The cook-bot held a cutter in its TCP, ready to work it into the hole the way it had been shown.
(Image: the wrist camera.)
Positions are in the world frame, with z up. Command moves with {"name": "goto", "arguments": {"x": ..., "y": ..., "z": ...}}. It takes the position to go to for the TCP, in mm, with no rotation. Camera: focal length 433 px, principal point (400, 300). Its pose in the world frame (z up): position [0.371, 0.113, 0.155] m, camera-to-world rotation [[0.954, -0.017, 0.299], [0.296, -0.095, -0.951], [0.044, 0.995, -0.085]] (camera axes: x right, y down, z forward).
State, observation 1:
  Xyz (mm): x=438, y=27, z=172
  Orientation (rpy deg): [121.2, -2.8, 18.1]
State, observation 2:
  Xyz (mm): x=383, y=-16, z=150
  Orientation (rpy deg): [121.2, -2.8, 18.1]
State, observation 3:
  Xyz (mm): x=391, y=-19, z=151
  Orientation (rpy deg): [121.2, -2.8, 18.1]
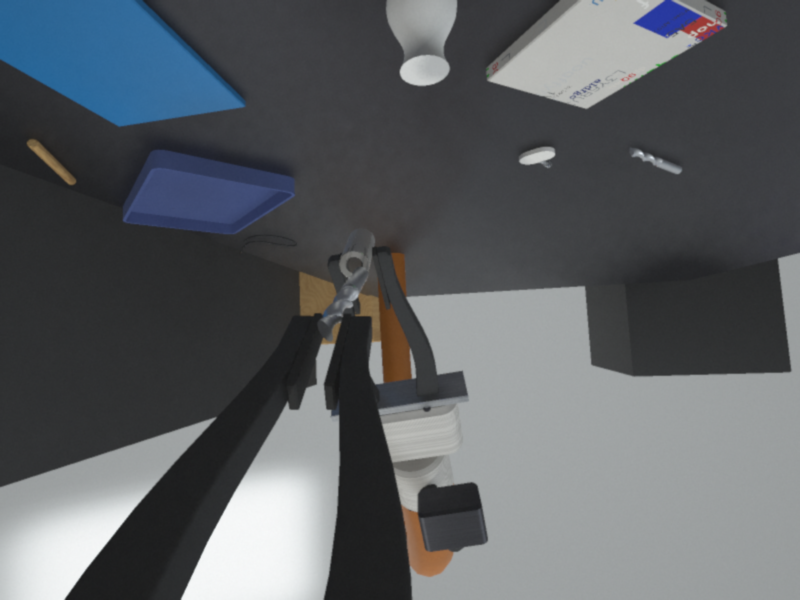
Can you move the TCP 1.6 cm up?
{"name": "goto", "arguments": {"x": 391, "y": -19, "z": 167}}
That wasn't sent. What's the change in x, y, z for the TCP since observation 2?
x=8, y=-3, z=1
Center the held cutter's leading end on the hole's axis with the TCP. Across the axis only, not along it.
{"name": "goto", "arguments": {"x": 388, "y": -18, "z": 148}}
